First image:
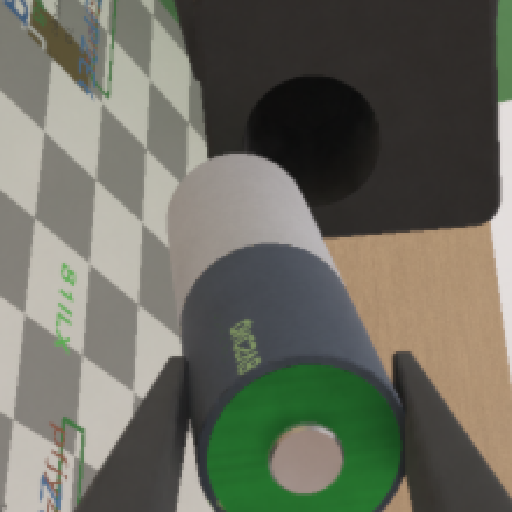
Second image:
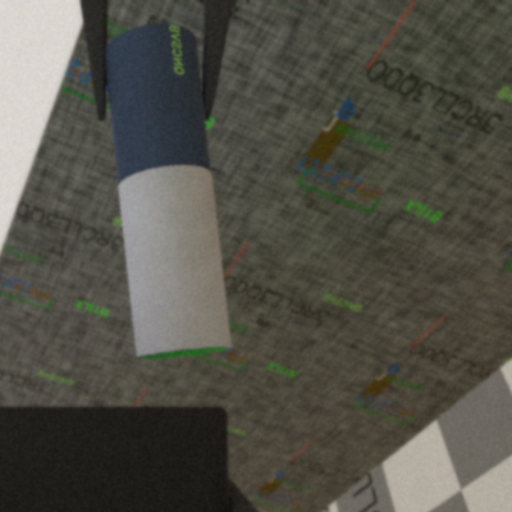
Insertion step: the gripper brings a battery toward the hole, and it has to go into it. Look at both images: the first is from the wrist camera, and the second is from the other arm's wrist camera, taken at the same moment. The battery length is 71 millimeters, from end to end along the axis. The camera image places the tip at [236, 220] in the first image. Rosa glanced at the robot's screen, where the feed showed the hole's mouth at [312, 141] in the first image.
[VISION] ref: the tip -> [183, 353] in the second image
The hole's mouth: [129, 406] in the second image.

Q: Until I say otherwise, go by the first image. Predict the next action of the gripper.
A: Swing the battery's rear end 6° left, pivoting on its tip. Shift the battery 12 mm right and 8 mm to the near side. Then guide it straight in.
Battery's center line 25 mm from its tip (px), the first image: [254, 282]
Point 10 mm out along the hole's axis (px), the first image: [315, 160]
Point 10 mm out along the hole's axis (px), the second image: [128, 359]
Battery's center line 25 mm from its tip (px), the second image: [171, 243]
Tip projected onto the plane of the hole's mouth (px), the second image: [184, 406]
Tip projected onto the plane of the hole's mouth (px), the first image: [236, 194]
